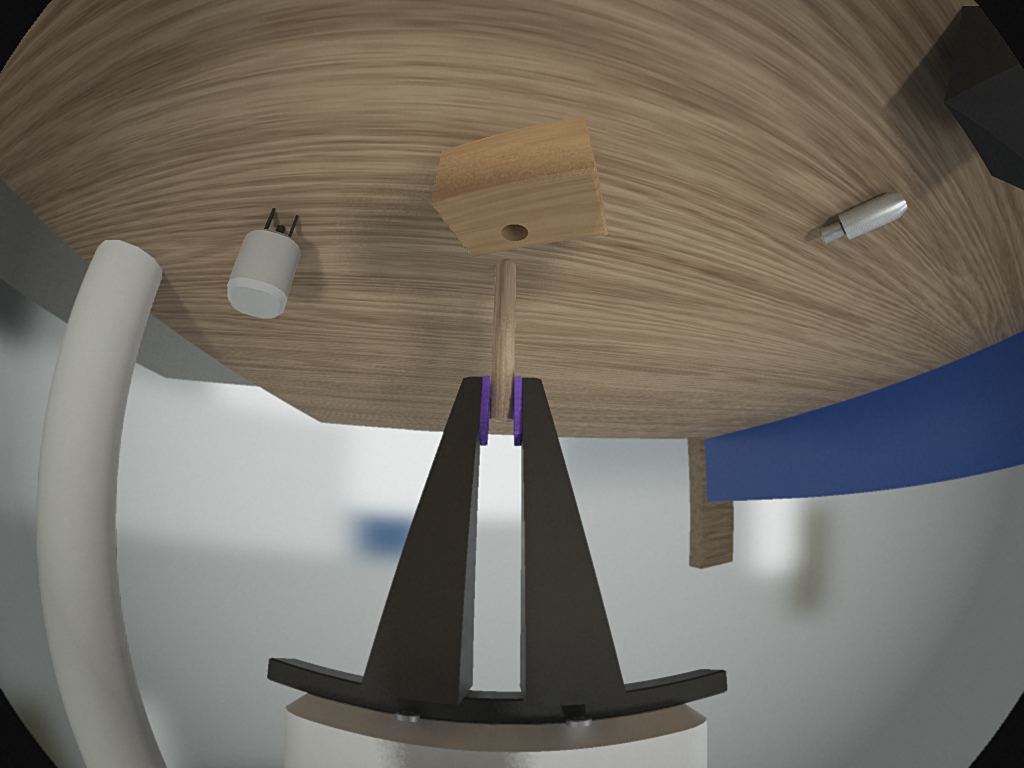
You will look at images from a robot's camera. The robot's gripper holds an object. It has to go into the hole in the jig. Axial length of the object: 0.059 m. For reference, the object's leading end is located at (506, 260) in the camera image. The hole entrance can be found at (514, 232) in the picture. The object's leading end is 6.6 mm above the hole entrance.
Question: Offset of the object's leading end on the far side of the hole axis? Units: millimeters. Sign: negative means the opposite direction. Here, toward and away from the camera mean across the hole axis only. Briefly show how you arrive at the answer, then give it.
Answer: Tip at (506, 260), hole at (514, 232)
Gap along the axis ≈ 6.6 mm
Pushed straight in, it lands at (506, 246)
Its miss has a component of 13.9 px to the far side
Scale that way ≈ 1.64 px/mm
Offset = 13.9 / 1.64 = 8.5 mm
=> 8.5
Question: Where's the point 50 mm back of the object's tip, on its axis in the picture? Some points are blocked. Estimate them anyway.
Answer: (502, 393)
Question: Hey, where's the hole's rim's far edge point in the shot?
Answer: (514, 241)
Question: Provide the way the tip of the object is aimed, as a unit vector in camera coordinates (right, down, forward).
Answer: [0.02, -0.96, 0.29]
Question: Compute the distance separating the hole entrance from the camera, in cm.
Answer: 13.6 cm
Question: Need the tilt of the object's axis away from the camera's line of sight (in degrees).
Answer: 55°
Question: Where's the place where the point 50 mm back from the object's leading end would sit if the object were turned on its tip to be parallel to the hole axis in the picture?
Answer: (502, 393)
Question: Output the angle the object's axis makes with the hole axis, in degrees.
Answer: 0°
